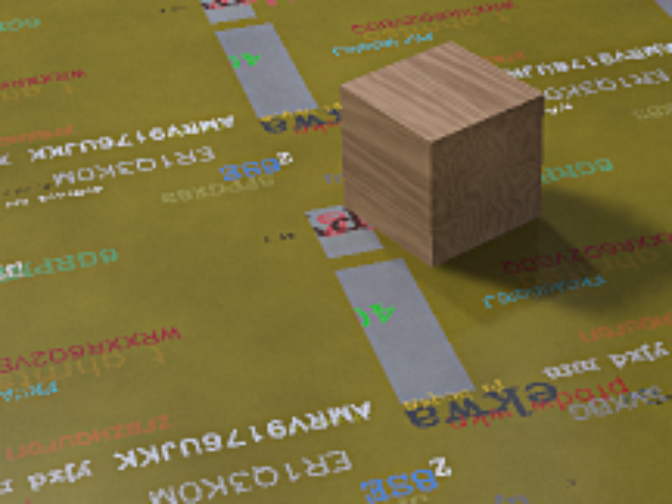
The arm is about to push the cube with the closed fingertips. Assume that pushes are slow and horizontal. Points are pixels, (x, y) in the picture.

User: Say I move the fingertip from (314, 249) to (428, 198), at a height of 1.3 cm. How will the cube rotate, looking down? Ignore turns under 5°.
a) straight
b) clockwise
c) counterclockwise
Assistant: c
